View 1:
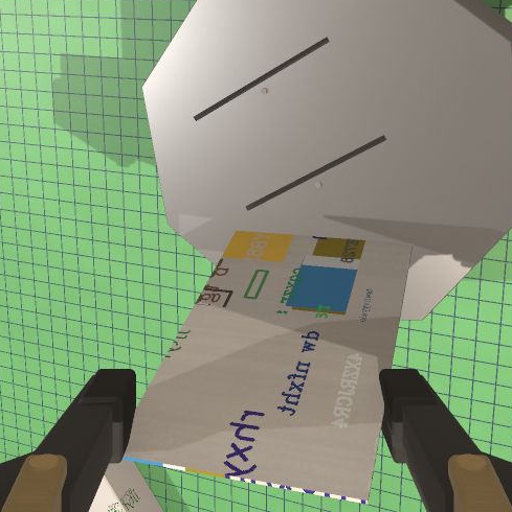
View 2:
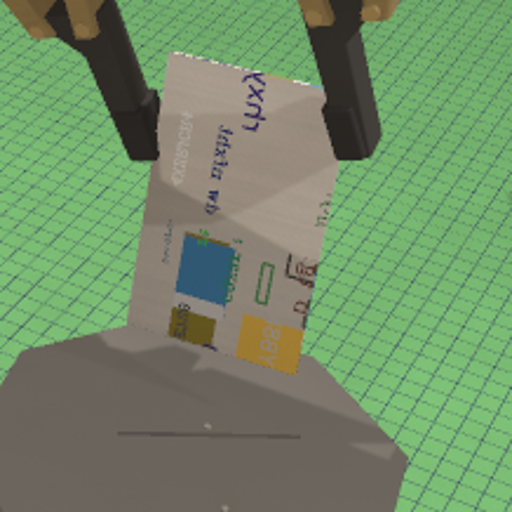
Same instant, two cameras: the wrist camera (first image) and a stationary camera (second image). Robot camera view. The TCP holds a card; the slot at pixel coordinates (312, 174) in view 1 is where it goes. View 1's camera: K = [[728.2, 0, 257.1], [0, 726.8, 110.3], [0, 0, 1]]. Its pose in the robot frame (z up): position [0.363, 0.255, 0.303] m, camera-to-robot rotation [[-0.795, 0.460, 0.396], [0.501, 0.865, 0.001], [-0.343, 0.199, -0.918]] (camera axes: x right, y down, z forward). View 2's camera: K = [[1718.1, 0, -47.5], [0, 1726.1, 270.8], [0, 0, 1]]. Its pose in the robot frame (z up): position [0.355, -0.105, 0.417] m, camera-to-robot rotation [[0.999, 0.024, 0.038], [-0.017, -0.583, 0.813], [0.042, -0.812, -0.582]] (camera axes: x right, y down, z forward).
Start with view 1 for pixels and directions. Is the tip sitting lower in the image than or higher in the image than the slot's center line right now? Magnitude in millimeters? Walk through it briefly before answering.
Tip at (321, 237), slot at (312, 174)
Gap along the axis ≈ 20.3 mm
Pushed straight in, it lands at (337, 215)
Its miss has a component of 37.8 px toward the bottom of the picture
Scale that way ≈ 2.91 px/mm
Offset = 37.8 / 2.91 = 13.0 mm
So: Lower, 13.0 mm
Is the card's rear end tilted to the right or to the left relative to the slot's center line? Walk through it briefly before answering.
Tip at (321, 237)
50 mm back along its center line: (278, 352)
If it were straight, that would be at (266, 313)
The difference has a component of 11.0 px to the right
At about 4.02 px/mm, that's 11.0 / 4.02 = 2.7 mm
Its rear end leans asin(2.7 / 50) = 3° that way, so its tip points to the left
So: Right
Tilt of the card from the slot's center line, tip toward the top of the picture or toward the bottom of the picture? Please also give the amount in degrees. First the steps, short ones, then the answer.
Tip at (321, 237)
50 mm back along its center line: (278, 352)
If it were straight, that would be at (266, 313)
The difference has a component of 40.0 px toward the bottom of the picture
At about 3.8 px/mm, that's 40.0 / 3.8 = 10.5 mm
Its rear end leans asin(10.5 / 50) = 12° that way, so its tip points toward the top of the picture
So: Up, 12°
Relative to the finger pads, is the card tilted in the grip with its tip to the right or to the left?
Right
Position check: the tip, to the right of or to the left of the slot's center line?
Right
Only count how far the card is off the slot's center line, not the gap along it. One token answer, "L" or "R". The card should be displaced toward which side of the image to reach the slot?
L
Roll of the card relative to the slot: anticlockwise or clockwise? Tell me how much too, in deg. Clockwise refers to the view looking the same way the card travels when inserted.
Clockwise, 30°
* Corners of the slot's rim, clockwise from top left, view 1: (246, 205), (382, 135), (385, 140), (249, 210)
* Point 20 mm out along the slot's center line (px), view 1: (294, 193)
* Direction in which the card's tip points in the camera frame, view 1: [0.28, -0.40, 0.87]
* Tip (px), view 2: (209, 348)
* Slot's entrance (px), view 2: (209, 435)
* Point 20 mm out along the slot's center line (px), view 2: (218, 382)
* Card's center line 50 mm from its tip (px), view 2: (237, 192)
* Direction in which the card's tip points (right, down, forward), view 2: [-0.10, 0.91, 0.40]
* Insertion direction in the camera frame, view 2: [-0.04, 0.81, 0.58]
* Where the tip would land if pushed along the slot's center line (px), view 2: (200, 401)
